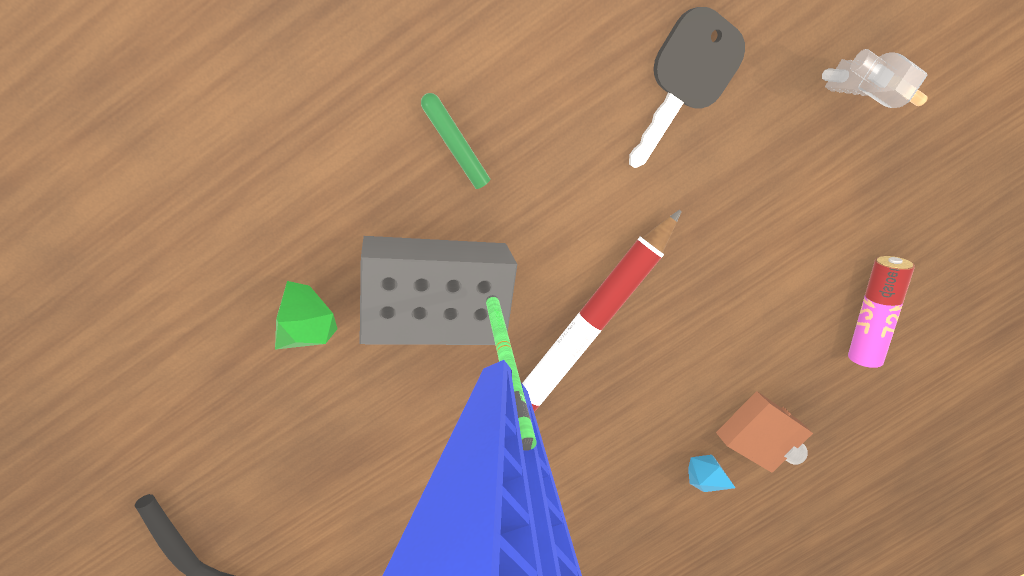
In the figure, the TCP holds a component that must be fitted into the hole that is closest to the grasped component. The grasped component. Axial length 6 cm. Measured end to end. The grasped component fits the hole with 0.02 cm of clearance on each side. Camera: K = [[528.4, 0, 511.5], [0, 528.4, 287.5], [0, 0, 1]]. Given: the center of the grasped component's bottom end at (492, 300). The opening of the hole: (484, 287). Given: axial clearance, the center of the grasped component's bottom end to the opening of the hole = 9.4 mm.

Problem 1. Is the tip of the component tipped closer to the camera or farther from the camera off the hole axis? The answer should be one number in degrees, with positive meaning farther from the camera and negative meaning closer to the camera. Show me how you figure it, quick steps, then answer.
If it were straight, the component would be seen about 29° from end-on
It's seen about 33° from end-on
Its rear end leans 33 - 29 = 4° farther from the camera, so its tip points closer to the camera
Answer: -4

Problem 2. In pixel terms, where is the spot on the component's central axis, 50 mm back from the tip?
(519, 411)

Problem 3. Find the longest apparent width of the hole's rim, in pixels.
14 px

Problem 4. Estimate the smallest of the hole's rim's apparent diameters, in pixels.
12 px

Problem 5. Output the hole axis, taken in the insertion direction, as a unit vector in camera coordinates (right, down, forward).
[-0.20, -0.43, 0.88]

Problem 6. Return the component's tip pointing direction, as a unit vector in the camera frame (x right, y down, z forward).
[-0.16, -0.51, 0.85]

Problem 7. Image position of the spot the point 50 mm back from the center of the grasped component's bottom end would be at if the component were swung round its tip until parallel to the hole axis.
(528, 395)
